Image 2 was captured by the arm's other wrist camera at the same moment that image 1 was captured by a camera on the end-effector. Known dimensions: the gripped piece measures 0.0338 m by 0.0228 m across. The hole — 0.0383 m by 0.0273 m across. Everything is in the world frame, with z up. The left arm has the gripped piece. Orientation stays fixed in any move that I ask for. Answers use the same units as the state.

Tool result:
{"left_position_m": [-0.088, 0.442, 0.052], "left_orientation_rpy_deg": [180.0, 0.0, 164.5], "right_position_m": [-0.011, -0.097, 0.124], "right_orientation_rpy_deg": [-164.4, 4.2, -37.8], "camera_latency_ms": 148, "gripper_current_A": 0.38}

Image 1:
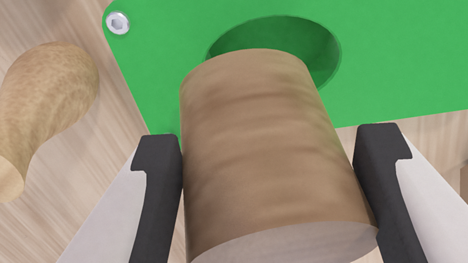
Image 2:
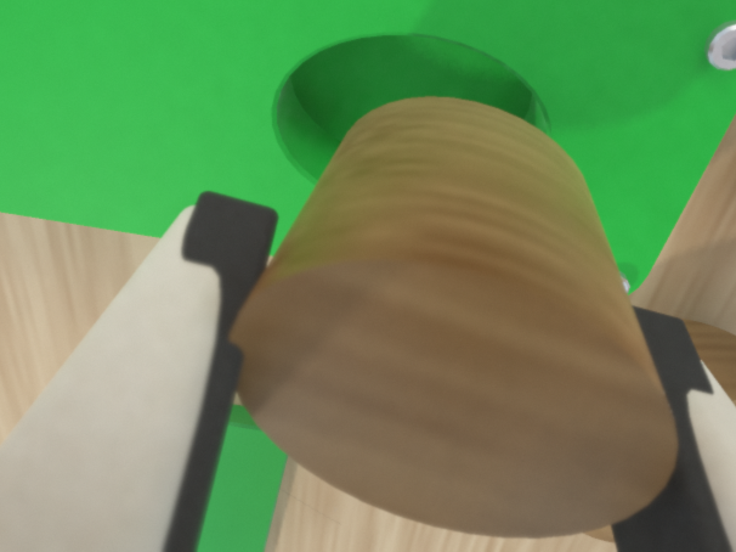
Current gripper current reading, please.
0.38 A

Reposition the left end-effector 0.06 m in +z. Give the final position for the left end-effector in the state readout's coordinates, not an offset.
[-0.088, 0.442, 0.112]

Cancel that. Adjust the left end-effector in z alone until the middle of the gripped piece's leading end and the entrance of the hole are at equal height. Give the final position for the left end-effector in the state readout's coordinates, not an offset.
[-0.088, 0.442, 0.041]
